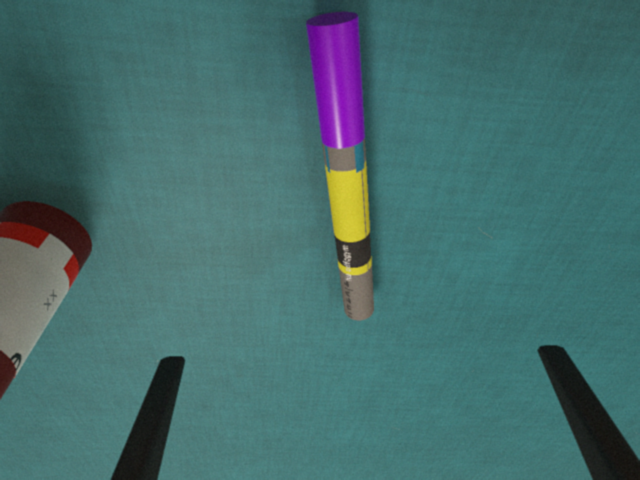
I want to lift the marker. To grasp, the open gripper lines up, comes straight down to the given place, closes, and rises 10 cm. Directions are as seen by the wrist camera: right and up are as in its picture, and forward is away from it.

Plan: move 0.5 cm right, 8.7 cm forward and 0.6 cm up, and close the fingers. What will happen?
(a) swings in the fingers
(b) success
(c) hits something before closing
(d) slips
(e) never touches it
b

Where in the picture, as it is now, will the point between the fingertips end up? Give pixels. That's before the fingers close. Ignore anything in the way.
[354, 295]

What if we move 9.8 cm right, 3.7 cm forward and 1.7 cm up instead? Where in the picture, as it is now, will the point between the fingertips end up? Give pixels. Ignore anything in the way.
[598, 285]

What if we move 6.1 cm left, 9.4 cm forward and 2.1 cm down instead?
[228, 343]

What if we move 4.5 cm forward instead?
[349, 322]

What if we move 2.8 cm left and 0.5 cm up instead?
[267, 336]
